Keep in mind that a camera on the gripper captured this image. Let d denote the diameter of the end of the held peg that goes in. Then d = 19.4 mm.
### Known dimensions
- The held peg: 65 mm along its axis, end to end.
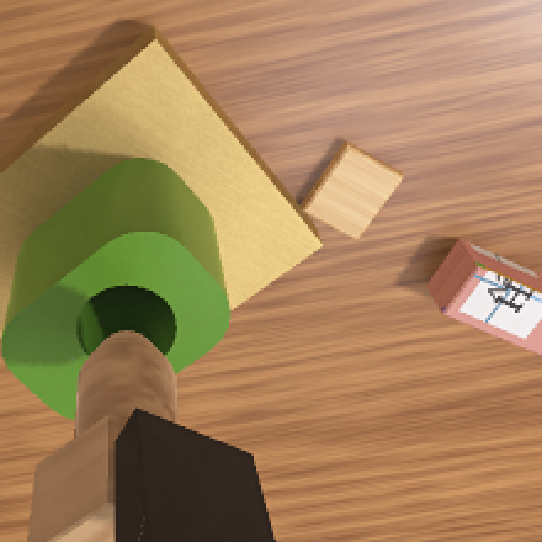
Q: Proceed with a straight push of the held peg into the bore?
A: Yes. It's lined up and straight, so slide it straight in.
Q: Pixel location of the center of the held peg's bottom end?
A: (126, 351)
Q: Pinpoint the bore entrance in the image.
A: (126, 329)
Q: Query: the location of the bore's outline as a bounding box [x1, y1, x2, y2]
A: [76, 285, 176, 371]
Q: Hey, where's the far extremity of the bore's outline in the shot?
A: (127, 371)
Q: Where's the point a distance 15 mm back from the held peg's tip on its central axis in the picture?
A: (127, 393)
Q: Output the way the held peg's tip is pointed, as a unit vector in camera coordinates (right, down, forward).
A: [0.00, -0.58, 0.82]
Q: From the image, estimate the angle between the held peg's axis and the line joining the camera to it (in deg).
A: 33
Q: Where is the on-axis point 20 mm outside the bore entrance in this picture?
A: (127, 382)
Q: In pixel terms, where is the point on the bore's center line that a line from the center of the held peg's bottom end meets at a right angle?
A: (126, 351)
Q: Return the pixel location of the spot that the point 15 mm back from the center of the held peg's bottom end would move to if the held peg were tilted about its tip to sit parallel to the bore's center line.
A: (127, 393)
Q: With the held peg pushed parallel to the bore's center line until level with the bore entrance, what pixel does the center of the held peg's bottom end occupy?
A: (126, 329)
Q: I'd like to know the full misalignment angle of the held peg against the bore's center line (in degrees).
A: 0
